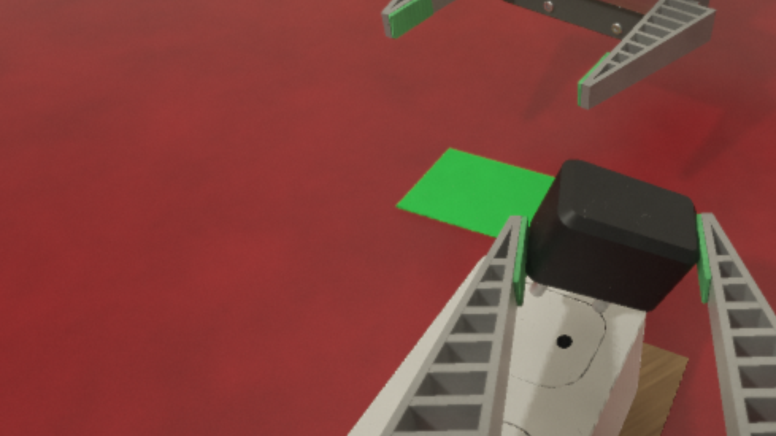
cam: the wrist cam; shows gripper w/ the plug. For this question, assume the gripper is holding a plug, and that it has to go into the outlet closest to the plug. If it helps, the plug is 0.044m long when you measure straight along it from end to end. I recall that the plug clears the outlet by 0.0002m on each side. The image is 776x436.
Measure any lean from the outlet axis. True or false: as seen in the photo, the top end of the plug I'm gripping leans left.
False
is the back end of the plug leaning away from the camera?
no
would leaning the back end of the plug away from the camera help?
yes
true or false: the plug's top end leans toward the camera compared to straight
true
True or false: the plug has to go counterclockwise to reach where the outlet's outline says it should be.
False.
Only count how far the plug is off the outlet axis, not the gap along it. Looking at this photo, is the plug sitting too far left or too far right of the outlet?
It's sitting too far right.
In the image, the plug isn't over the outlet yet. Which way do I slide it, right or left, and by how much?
Left, 9.8 mm
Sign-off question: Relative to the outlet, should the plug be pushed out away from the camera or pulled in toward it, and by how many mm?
In toward the camera, 2.4 mm
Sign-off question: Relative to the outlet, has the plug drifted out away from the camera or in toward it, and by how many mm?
Out away from the camera, 2.4 mm
